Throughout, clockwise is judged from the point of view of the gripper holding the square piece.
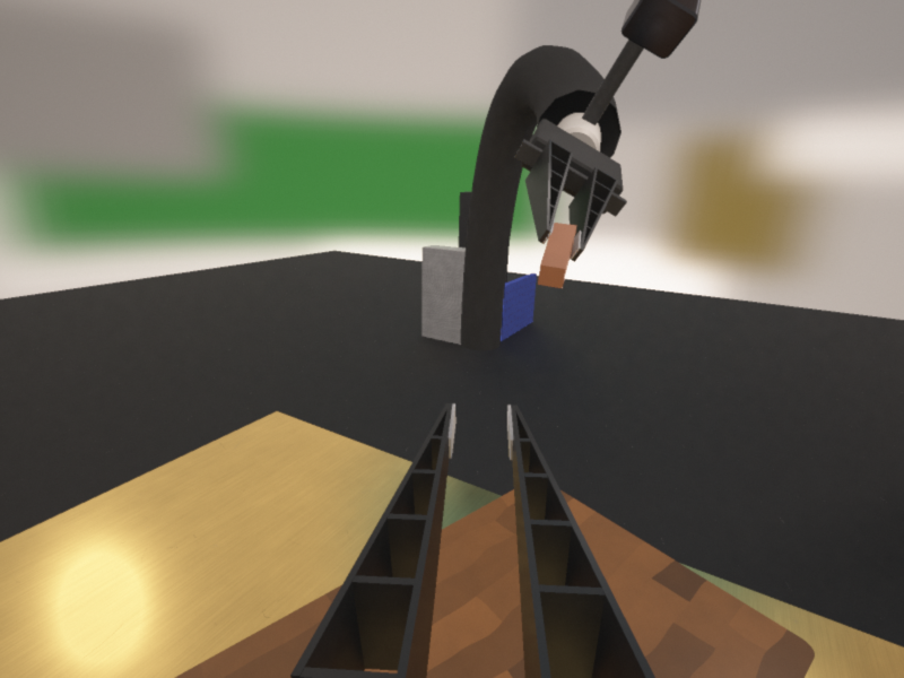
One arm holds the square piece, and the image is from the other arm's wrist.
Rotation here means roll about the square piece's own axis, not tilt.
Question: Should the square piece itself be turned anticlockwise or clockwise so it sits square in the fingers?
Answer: anticlockwise
